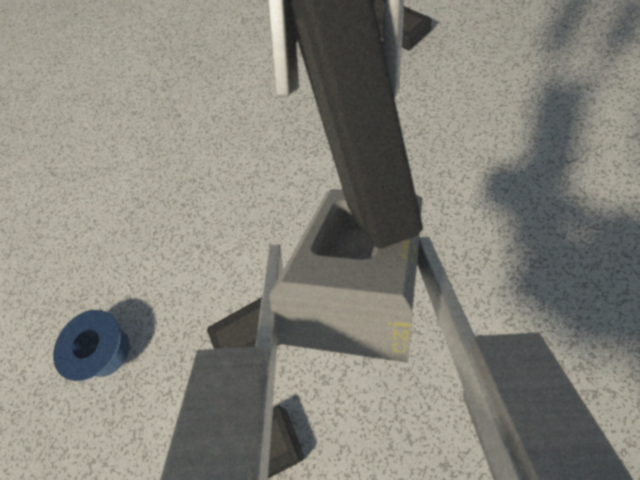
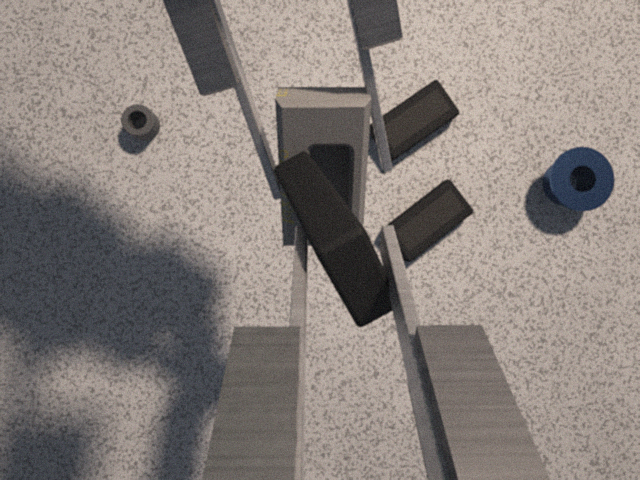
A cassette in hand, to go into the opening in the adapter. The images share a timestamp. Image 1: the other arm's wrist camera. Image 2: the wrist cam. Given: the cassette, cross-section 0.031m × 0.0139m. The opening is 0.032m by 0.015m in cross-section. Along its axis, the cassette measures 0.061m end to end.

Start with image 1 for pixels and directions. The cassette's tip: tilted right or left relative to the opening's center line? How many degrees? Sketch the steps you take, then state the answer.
Tip at [383, 220]
50 mm back along its center line: [333, 37]
If it were straight, that would be at [390, 27]
The difference has a component of 56.0 px left
At about 4.34 px/mm, that's 56.0 / 4.34 = 12.9 mm
Its back end leans asin(12.9 / 50) = 15° that way, so its tip points right
Answer: Right, 15°

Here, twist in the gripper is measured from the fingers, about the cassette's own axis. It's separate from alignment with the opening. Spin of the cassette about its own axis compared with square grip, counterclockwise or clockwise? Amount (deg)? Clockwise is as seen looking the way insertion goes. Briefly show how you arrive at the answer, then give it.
Across its tip, its midline runs from [364, 227] to [401, 213]
Square in the fingers, that would run from [364, 223] to [402, 217]
So it's rolled about 25° counterclockwise
Answer: Counterclockwise, 25°

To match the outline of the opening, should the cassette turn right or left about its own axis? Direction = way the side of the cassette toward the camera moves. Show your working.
Across its tip, its midline runs from [364, 227] to [401, 213]
Matched to the opening, that would run from [364, 223] to [402, 217]
So it's rolled about 24° right
Answer: Left
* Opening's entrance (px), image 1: [352, 226]
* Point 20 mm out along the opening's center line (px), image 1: [351, 160]
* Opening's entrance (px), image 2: [329, 187]
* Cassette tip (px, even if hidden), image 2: [306, 191]
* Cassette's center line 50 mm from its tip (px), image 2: [348, 261]
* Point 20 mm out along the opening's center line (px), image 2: [331, 213]
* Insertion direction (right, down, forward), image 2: [-0.01, -0.54, 0.84]
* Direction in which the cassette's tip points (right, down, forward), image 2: [-0.26, -0.48, 0.84]
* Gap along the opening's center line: 2.4 mm
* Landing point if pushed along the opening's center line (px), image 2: [306, 188]
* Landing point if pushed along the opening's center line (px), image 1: [382, 227]
